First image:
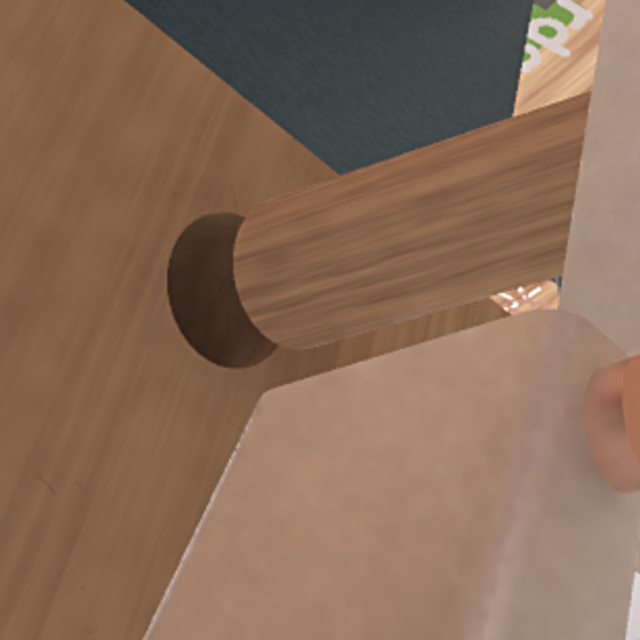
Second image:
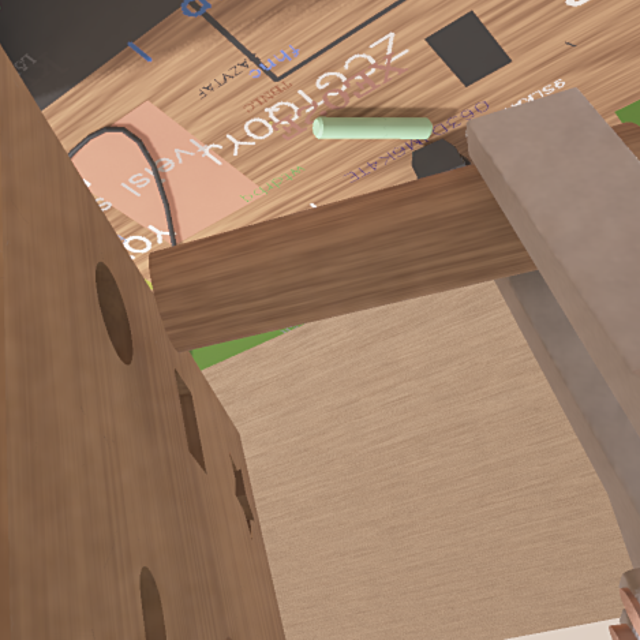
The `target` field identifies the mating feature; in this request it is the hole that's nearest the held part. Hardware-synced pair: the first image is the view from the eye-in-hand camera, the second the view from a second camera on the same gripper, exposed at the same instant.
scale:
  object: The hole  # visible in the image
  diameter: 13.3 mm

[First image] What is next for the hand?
It's lined up and straight, so guide it straight in.
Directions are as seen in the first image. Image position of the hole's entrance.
(232, 288)
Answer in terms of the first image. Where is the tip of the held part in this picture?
(293, 272)
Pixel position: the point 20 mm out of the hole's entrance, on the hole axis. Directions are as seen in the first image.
(426, 227)
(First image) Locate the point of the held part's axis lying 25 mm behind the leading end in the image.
(550, 192)
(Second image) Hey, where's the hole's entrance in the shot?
(114, 312)
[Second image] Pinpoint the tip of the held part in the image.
(165, 301)
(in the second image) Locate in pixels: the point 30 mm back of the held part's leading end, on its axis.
(422, 236)
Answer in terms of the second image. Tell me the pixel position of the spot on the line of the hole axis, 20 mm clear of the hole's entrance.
(272, 271)
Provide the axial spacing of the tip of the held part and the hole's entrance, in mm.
6.6 mm
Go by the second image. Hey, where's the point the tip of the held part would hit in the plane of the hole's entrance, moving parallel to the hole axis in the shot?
(114, 314)
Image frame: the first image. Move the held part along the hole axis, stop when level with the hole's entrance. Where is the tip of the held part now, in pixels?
(231, 292)
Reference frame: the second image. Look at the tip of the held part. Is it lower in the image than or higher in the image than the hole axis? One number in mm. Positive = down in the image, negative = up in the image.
+0.3
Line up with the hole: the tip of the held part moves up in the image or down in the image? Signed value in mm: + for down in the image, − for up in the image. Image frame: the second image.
-0.3
